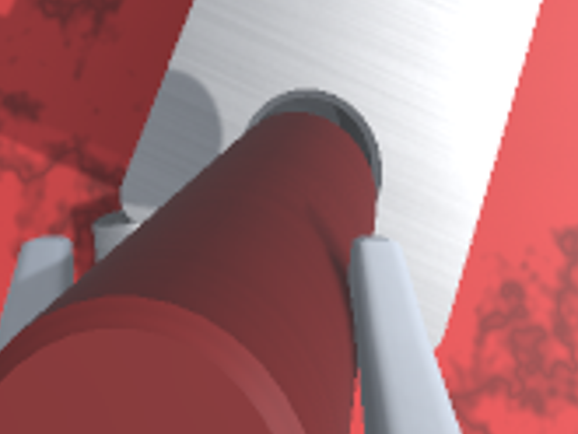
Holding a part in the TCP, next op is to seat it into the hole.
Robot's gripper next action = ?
Swing the part's tail end 9° right, pivoting on its tip. Shift the part 4.2 mm right and 1.4 mm down in the image. Then guide it straight in.
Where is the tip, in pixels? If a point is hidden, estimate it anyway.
(299, 194)
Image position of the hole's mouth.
(308, 168)
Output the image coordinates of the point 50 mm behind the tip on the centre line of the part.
(248, 293)
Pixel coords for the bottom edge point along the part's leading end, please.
(301, 273)
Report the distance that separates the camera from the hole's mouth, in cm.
19.5 cm
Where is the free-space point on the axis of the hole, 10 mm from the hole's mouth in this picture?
(314, 177)
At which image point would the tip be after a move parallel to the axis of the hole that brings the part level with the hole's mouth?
(282, 158)
